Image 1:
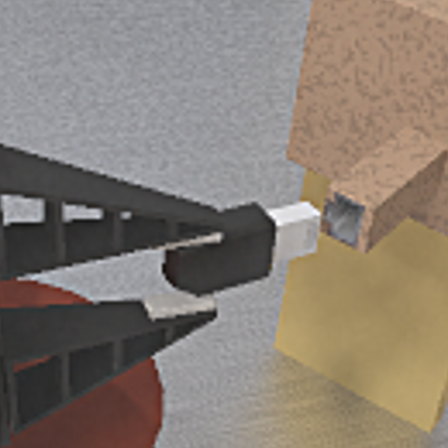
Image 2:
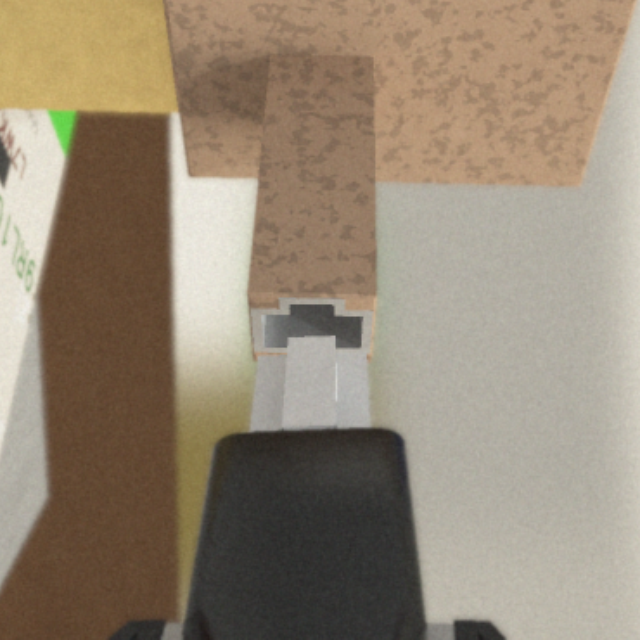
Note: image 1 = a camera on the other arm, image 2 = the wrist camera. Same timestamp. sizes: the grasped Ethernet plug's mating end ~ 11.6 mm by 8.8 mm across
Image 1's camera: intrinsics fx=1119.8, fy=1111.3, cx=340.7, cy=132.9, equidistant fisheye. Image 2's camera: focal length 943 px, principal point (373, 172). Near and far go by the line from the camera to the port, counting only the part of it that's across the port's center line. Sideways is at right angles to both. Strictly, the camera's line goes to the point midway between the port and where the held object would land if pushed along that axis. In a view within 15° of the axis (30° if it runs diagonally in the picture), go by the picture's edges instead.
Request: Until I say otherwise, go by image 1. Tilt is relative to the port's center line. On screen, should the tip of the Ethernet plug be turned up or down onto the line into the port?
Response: up
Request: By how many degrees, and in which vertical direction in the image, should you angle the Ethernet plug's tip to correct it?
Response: 20° up
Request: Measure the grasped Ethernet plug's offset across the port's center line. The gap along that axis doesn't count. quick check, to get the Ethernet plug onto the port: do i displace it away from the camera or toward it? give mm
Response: toward the camera, 2.1 mm
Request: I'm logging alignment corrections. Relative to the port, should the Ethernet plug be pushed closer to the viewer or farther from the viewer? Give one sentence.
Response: It should be pushed closer to the viewer.
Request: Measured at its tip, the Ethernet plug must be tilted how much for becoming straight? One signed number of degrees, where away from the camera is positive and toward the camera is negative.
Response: +11°
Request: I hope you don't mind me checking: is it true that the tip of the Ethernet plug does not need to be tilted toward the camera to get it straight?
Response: Yes
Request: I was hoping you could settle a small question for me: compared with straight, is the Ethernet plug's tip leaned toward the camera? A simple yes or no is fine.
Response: Yes
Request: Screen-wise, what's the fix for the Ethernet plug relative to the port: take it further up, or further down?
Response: Take it further down on the screen.
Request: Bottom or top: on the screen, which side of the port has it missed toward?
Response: top
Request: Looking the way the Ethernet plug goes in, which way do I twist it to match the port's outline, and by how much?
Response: Clockwise, 3°
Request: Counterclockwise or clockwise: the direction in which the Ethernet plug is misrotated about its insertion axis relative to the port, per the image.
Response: counterclockwise
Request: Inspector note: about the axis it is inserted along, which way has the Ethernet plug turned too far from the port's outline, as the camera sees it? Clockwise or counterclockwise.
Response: counterclockwise
